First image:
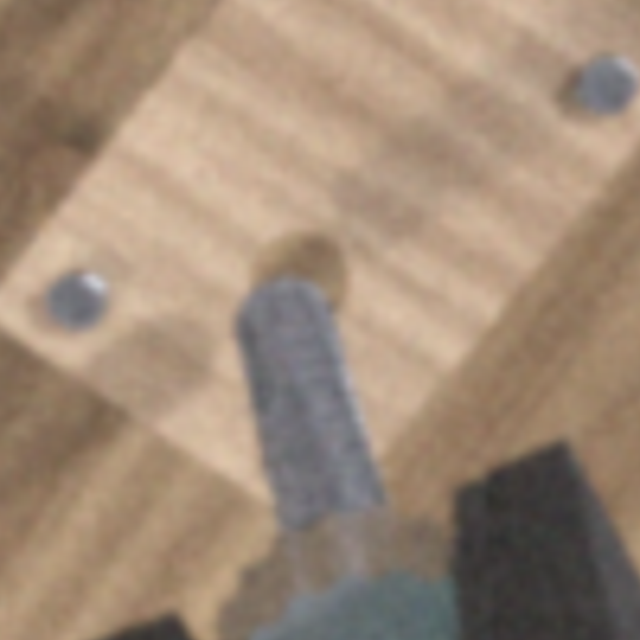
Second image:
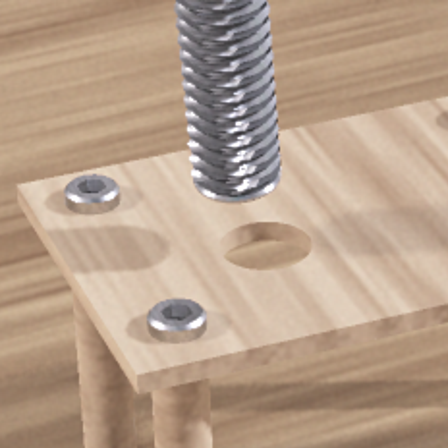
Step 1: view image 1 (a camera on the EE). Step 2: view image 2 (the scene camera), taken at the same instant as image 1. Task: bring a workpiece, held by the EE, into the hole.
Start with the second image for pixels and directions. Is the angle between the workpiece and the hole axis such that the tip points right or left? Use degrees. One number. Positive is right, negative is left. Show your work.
Tip at x=237, y=179
10 mm back along its center line: x=228, y=80
If it were straight, that would be at x=233, y=76
The difference has a component of 5.3 px left
At about 11.86 px/mm, that's 5.3 / 11.86 = 0.4 mm
Its rear end leans asin(0.4 / 10) = 2° that way, so its tip points right
Final answer: +2

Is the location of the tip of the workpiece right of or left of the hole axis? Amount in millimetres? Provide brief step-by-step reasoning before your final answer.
Tip at x=237, y=179, hole at x=265, y=245
Gap along the axis ≈ 6.5 mm
Pushed straight in, it lands at x=239, y=244
Its miss has a component of 25.7 px left
Scale that way ≈ 11.35 px/mm
Offset = 25.7 / 11.35 = 2.3 mm
Final answer: Left, 2.3 mm

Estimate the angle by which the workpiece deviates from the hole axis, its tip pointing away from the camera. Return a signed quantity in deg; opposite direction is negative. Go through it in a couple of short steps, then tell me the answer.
If it were straight, the workpiece would be seen about 60° from end-on
It's seen about 56° from end-on
Its rear end leans 60 - 56 = 4° towards the camera, so its tip points away from the camera
Final answer: +4

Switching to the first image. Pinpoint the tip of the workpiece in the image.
x=283, y=321

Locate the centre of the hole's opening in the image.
x=299, y=278

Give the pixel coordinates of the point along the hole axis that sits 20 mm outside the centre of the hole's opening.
x=332, y=376

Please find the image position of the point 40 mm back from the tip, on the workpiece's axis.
x=354, y=599

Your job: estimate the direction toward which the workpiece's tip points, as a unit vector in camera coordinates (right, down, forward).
[-0.14, -0.49, 0.86]

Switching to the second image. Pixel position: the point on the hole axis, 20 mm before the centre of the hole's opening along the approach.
x=259, y=39

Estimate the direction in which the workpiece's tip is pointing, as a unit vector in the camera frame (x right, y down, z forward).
[0.05, 0.74, 0.67]

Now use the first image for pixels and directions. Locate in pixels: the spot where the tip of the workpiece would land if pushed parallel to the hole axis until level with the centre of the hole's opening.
x=274, y=291
